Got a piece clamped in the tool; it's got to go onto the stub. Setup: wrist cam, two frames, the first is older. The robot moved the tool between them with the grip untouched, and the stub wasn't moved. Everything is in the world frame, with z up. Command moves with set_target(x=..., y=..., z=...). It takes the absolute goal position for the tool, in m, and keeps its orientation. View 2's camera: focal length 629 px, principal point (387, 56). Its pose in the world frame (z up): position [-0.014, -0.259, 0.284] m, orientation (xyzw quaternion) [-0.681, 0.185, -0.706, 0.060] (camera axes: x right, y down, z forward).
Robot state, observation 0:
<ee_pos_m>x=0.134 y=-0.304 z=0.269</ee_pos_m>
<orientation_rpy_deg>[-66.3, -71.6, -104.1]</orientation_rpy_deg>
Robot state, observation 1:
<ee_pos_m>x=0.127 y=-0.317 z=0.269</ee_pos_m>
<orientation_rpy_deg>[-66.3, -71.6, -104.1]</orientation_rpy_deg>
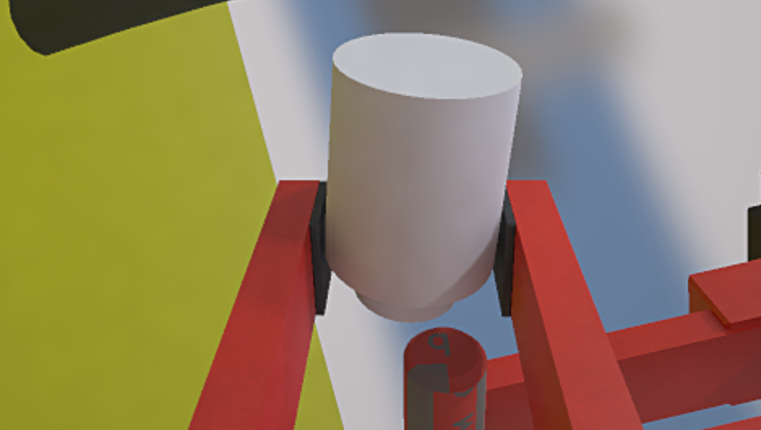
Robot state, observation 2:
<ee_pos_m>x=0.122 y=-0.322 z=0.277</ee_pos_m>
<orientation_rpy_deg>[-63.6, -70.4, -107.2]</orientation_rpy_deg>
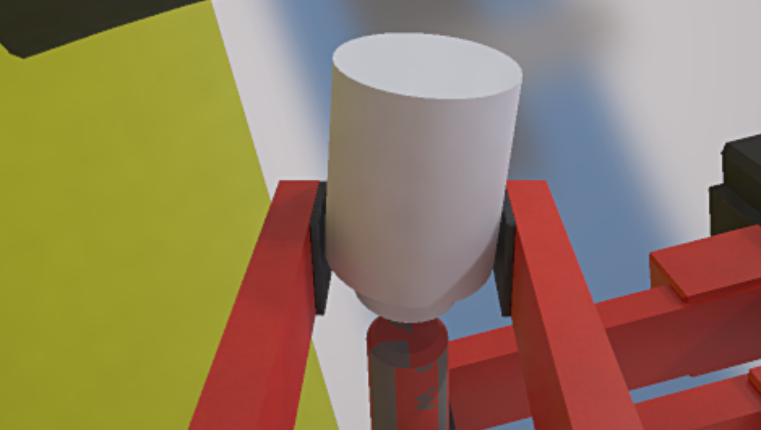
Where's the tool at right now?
x=0.122 y=-0.322 z=0.277
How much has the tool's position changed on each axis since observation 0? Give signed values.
x=-0.012 y=-0.018 z=0.008
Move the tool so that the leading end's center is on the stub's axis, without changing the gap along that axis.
set_target(x=0.117, y=-0.323, z=0.277)
